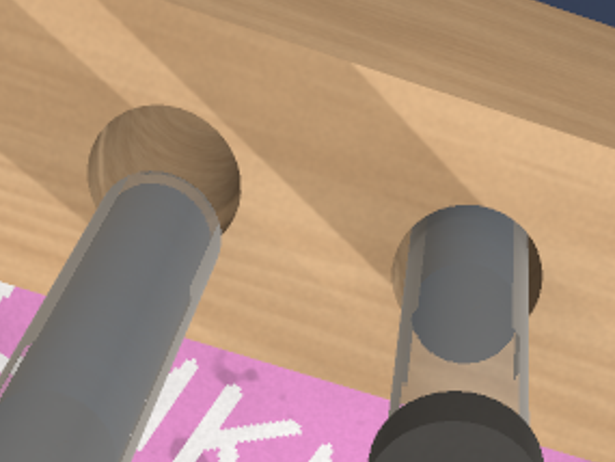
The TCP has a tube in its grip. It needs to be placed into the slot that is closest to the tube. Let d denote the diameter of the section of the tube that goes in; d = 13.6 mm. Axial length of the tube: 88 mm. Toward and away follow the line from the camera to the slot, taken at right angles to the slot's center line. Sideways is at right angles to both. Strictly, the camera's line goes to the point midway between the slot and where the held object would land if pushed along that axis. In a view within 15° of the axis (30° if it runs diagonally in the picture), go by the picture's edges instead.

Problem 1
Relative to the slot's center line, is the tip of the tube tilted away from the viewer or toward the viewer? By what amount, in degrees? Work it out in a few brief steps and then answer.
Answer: If it were straight, the tube would be seen about 24° from end-on
It's seen about 26° from end-on
Its back end leans 26 - 24 = 2° away from the viewer, so its tip points toward the viewer
So: 2 deg toward

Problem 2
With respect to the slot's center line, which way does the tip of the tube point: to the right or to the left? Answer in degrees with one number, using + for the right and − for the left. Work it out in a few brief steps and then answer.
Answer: Tip at (160, 228)
30 mm back along its center line: (98, 352)
If it were straight, that would be at (111, 351)
The difference has a component of 11.6 px to the left
At about 10.77 px/mm, that's 11.6 / 10.77 = 1.1 mm
Its back end leans asin(1.1 / 30) = 2° that way, so its tip points to the right
So: 2

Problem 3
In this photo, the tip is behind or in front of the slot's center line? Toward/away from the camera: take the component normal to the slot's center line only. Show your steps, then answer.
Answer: Tip at (160, 228), slot at (164, 181)
Gap along the axis ≈ 3.6 mm
Pushed straight in, it lands at (165, 216)
Its miss has a component of 30.4 px away from the viewer
Scale that way ≈ 8.58 px/mm
Offset = 30.4 / 8.58 = 3.5 mm
So: behind

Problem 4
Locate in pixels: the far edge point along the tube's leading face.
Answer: (141, 275)

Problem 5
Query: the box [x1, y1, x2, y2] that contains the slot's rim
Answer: [87, 105, 240, 254]

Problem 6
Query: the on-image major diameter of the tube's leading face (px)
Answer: 116

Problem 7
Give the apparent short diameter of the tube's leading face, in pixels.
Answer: 102

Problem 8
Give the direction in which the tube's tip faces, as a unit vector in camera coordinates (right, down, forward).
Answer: [0.09, -0.60, 0.79]
